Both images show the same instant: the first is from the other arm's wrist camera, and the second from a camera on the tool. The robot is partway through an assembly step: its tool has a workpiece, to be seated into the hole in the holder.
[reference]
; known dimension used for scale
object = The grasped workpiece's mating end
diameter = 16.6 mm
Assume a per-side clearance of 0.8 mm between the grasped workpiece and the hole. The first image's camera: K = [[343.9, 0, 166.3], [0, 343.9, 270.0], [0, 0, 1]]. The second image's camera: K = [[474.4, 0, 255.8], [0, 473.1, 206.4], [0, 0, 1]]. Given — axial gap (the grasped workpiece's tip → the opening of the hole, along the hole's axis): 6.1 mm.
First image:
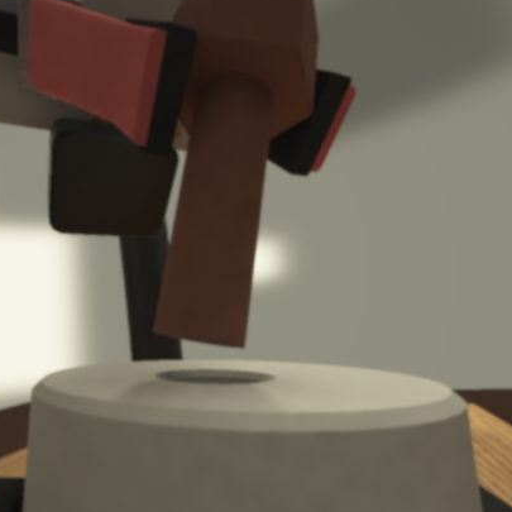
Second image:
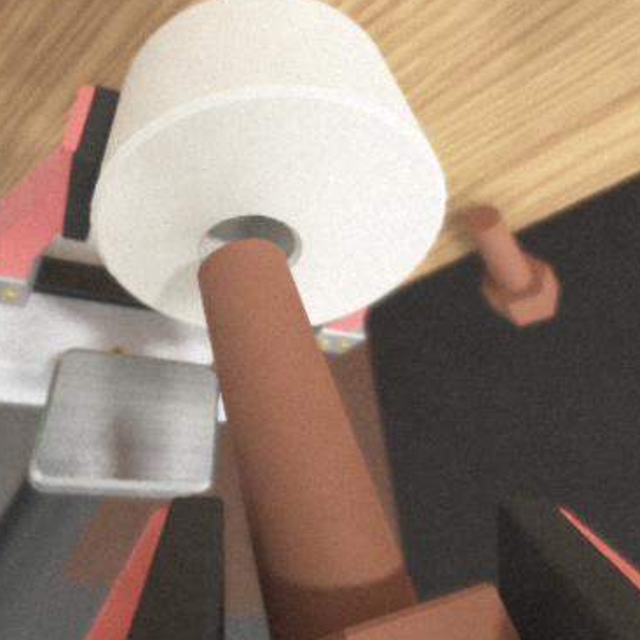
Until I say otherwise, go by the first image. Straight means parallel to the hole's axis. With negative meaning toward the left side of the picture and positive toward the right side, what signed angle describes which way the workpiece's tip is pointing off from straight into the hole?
-9°
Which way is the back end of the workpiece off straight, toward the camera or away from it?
Away from the camera, by 5°.
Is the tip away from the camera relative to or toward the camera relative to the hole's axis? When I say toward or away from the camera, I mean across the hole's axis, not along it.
Away
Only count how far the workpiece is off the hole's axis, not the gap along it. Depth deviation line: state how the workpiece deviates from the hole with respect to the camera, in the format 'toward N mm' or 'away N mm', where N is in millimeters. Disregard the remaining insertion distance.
away 1.2 mm
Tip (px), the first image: (198, 339)
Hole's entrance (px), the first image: (213, 375)
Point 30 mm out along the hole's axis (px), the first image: (210, 211)
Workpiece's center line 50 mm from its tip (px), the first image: (233, 108)
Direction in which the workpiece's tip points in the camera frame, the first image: [-0.17, 0.95, -0.24]
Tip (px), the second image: (242, 269)
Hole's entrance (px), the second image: (250, 252)
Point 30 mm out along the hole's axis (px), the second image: (260, 403)
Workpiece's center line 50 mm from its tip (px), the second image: (343, 617)
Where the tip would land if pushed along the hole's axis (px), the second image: (240, 245)
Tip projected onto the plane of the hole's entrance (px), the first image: (198, 374)
